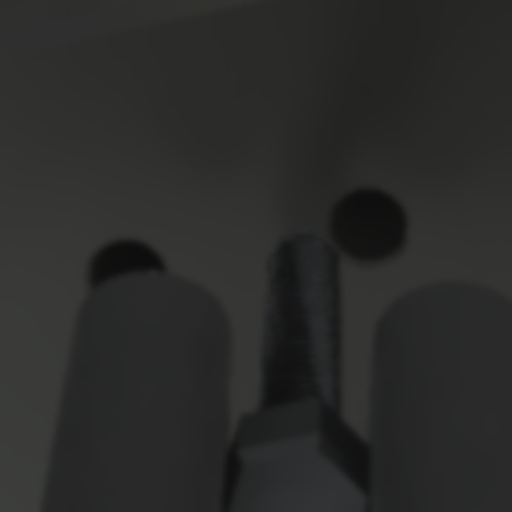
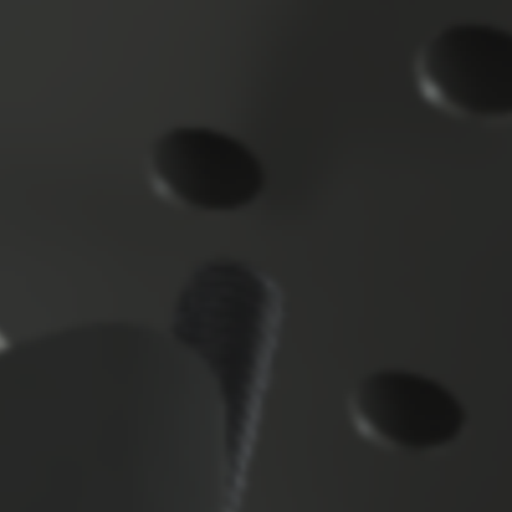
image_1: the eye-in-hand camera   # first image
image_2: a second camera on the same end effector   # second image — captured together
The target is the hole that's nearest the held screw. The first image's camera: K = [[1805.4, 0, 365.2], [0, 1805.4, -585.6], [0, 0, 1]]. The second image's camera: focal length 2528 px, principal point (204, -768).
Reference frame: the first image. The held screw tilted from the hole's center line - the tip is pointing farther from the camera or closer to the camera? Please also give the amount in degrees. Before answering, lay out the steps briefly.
Tip at (305, 263)
20 mm back along its center line: (296, 475)
If it were straight, that would be at (289, 466)
The difference has a component of 8.9 px farther from the camera
At about 17.4 px/mm, that's 8.9 / 17.4 = 0.5 mm
Its rear end leans asin(0.5 / 20) = 1° that way, so its tip points closer to the camera
Answer: 1 deg closer
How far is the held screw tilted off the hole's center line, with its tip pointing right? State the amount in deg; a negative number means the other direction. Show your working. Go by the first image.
Tip at (305, 263)
20 mm back along its center line: (296, 475)
If it were straight, that would be at (289, 466)
The difference has a component of 8.0 px right
At about 18.38 px/mm, that's 8.0 / 18.38 = 0.4 mm
Its rear end leans asin(0.4 / 20) = 1° that way, so its tip points left
Answer: -1
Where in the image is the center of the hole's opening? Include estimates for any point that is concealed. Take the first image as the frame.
(368, 227)
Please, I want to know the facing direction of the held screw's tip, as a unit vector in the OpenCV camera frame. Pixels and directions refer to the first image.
[-0.01, -0.11, 0.99]
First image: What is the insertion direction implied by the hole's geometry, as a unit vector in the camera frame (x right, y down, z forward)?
[0.01, -0.08, 1.00]
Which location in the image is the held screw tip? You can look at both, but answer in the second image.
(234, 296)
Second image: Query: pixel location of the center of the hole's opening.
(206, 174)
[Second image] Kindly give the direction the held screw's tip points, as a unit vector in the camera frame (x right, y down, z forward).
[0.23, -0.42, 0.88]
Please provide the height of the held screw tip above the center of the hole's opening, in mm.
3.4
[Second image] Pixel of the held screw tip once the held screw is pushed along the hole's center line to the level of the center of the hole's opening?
(251, 237)
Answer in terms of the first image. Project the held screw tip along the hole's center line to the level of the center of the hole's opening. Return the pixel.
(307, 235)
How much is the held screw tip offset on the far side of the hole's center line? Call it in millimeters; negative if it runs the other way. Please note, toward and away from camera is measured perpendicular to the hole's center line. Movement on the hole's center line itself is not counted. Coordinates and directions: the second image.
3.0
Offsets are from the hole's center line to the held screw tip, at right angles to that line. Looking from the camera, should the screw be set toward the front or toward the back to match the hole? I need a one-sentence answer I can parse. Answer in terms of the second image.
It should be set toward the front.
